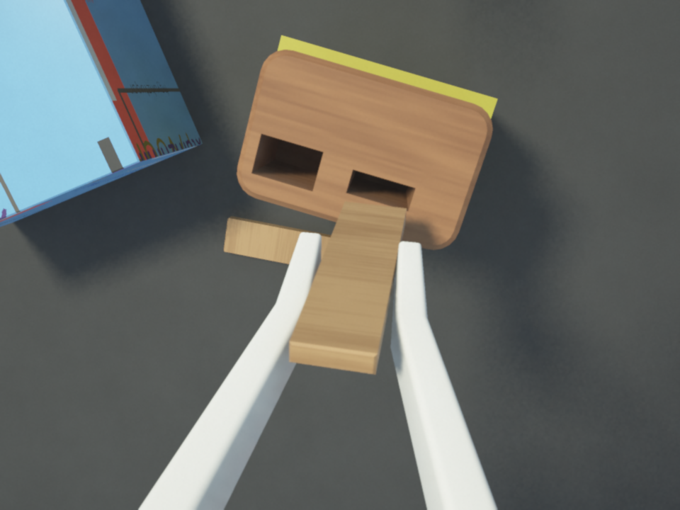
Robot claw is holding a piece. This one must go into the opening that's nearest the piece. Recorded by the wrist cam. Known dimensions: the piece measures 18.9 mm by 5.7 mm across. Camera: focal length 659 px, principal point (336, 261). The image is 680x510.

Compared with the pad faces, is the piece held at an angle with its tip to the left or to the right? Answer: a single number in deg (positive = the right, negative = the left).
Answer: 4
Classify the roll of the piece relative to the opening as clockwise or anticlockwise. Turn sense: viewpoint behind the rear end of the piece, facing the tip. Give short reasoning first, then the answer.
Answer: Across its tip, its midline runs from (346, 209) to (404, 215)
Matched to the opening, that would run from (347, 204) to (402, 220)
So it's rolled about 12° anticlockwise
=> Anticlockwise
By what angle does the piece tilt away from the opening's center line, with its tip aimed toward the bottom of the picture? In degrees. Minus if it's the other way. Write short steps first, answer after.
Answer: Tip at (375, 212)
50 mm back along its center line: (349, 301)
If it were straight, that would be at (368, 251)
The difference has a component of 52.5 px toward the bottom of the picture
At about 4.05 px/mm, that's 52.5 / 4.05 = 13.0 mm
Its rear end leans asin(13.0 / 50) = 15° that way, so its tip points toward the top of the picture
=> -15
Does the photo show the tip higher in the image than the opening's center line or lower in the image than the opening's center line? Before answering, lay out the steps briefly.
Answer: Tip at (375, 212), opening at (380, 190)
Gap along the axis ≈ 14.9 mm
Pushed straight in, it lands at (376, 204)
Its miss has a component of 13.7 px toward the bottom of the picture
Scale that way ≈ 3.04 px/mm
Offset = 13.7 / 3.04 = 4.5 mm
=> Lower
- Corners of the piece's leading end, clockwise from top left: (346, 202), (404, 209), (403, 222), (346, 215)
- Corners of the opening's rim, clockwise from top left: (352, 169), (415, 188), (408, 211), (346, 192)
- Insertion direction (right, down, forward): [0.09, -0.25, 0.96]
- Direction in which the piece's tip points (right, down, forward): [0.18, -0.49, 0.85]
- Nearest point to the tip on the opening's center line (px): (379, 197)
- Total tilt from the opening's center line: 16 degrees
